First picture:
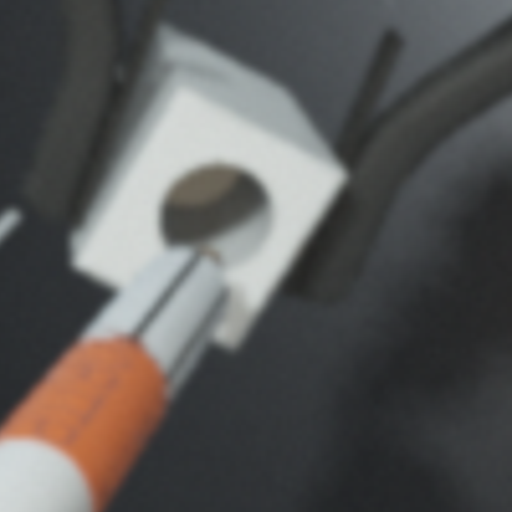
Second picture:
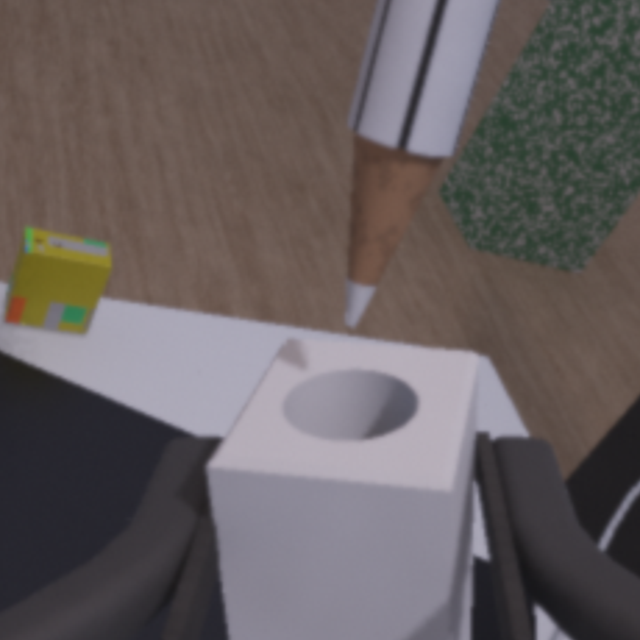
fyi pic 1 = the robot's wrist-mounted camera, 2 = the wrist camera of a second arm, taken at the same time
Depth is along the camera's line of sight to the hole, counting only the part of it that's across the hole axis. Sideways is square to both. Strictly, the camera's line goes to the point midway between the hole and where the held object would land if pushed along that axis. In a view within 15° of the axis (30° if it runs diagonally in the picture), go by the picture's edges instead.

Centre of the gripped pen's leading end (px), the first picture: (215, 250)
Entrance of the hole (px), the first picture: (215, 218)
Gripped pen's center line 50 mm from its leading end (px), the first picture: (116, 382)
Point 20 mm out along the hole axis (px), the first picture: (233, 265)
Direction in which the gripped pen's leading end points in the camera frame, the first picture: [0.38, -0.33, 0.86]
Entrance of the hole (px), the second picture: (351, 403)
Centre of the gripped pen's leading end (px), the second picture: (350, 324)
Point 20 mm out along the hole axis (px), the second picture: (343, 222)
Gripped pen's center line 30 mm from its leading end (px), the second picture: (431, 25)
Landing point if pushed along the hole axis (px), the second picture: (353, 393)
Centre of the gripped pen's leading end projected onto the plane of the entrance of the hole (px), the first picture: (209, 231)
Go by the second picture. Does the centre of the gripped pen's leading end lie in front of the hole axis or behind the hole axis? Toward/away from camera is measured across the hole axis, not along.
Behind
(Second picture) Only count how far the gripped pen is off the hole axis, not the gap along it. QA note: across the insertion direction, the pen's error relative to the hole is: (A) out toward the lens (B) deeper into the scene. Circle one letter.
B
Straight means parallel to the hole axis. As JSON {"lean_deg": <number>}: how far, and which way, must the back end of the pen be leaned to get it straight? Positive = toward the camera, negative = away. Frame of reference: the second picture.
{"lean_deg": 3}
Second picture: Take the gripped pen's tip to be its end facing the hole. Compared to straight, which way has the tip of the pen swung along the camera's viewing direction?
Toward the camera
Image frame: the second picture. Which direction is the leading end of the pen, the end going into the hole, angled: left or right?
left
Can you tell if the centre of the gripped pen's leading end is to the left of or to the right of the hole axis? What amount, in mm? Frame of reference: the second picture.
Right, 0.3 mm
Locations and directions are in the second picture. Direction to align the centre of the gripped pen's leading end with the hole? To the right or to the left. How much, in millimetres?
Left, 0.3 mm
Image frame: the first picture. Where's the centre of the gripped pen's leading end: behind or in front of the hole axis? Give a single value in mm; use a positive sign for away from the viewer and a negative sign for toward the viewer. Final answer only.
1.3
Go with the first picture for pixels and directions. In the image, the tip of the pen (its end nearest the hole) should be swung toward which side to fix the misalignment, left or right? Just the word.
left
